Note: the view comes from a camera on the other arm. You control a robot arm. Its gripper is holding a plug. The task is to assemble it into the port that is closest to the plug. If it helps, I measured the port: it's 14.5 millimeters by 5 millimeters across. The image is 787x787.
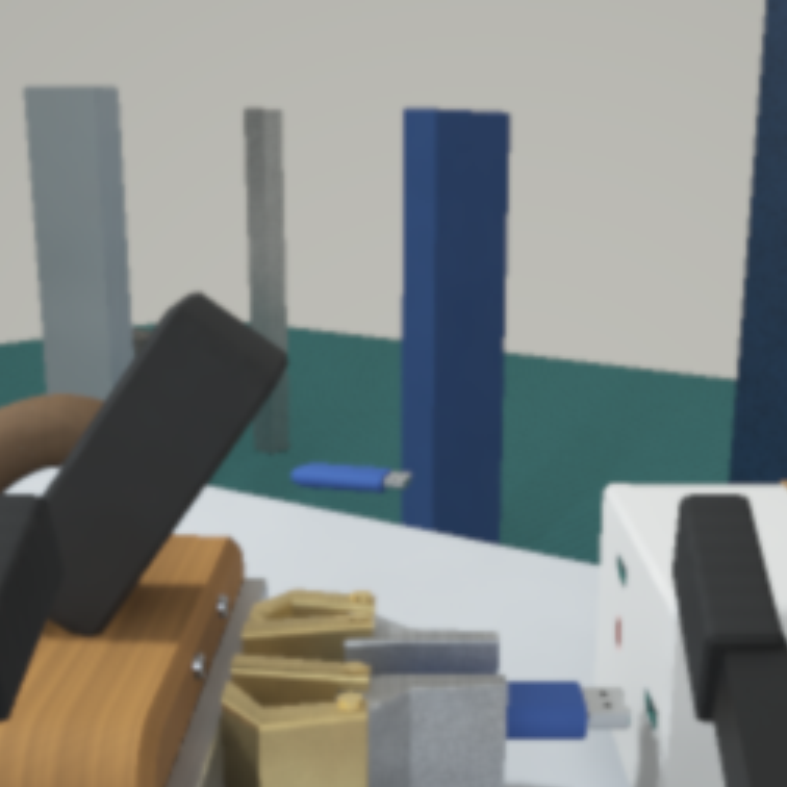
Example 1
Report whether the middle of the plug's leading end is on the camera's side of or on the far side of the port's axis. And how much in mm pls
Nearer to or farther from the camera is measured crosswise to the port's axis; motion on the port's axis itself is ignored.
Can't tell exactly from this view: somewhere between 6 mm to the camera's side and 10 mm to the far side. A closer look or another angle would help.
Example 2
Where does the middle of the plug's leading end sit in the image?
(625, 709)
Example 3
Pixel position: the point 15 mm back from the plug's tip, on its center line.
(553, 709)
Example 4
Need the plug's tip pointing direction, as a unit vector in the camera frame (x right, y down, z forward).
[1.00, 0.00, 0.06]
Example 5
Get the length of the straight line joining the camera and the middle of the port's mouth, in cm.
28.7 cm
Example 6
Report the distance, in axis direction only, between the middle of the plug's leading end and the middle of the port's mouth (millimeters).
5
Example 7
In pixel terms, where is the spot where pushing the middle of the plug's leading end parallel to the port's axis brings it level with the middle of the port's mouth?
(651, 709)
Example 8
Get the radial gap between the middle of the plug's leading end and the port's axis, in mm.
0
